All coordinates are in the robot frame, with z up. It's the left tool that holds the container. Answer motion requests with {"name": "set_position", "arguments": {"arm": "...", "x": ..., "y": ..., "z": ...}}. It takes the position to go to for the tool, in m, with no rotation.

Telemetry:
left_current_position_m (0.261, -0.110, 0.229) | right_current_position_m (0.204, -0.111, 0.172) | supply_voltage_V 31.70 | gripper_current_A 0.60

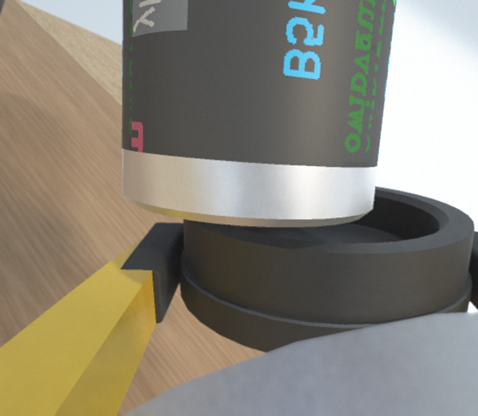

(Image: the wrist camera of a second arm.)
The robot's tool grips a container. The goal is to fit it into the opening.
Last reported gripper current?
0.60 A
